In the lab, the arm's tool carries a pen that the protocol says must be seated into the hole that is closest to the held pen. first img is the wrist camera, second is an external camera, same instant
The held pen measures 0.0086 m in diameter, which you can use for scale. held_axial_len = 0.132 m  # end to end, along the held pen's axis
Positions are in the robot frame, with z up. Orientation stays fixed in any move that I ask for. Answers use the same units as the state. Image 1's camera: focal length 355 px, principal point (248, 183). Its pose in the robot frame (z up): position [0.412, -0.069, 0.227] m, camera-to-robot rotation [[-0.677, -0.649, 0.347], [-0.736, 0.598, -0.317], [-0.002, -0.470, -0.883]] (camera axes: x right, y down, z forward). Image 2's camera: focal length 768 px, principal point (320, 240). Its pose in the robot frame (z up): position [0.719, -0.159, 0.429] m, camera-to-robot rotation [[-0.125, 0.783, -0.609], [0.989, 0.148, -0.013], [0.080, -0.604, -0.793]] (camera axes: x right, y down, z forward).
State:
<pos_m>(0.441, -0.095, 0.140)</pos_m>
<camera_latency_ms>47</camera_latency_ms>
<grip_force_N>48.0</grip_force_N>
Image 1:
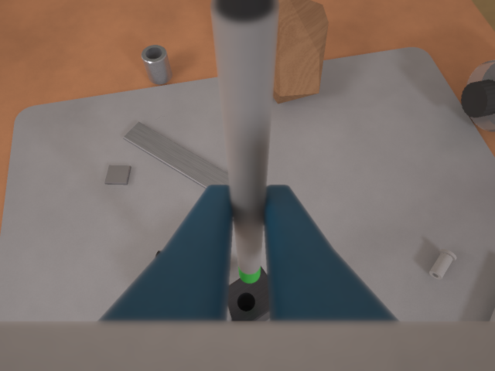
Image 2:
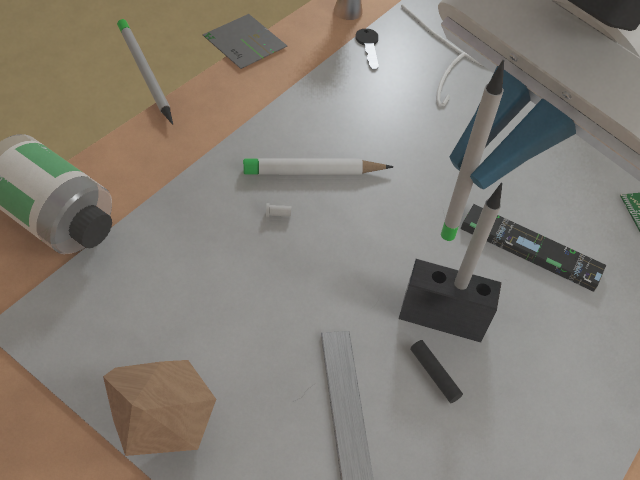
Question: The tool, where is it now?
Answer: (0.441, -0.095, 0.140)
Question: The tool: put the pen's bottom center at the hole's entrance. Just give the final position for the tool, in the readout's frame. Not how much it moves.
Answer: (0.439, -0.091, 0.097)
